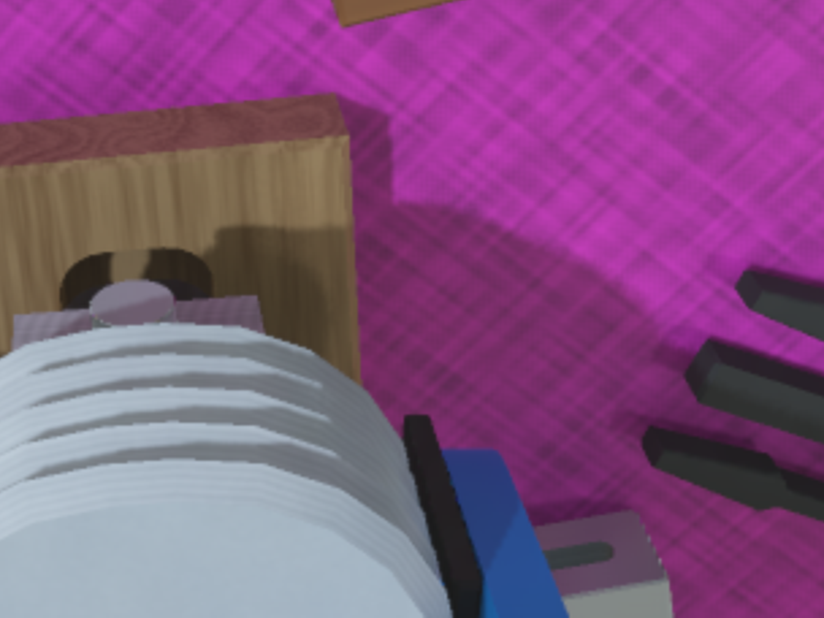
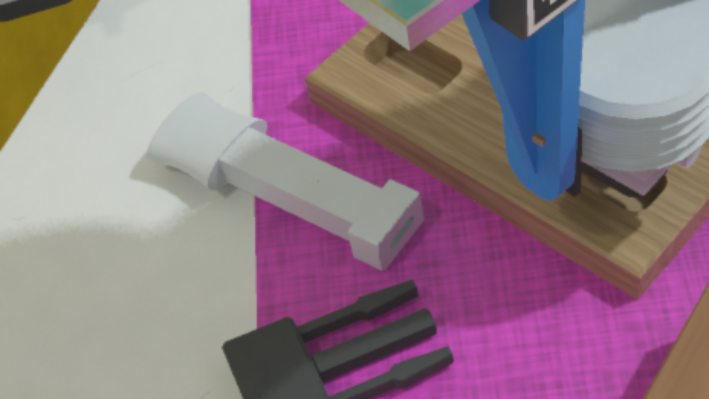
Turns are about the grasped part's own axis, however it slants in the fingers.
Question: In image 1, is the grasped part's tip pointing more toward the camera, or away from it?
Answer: Away
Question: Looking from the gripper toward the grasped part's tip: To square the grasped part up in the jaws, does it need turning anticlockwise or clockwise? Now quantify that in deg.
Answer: Clockwise, 6 degrees
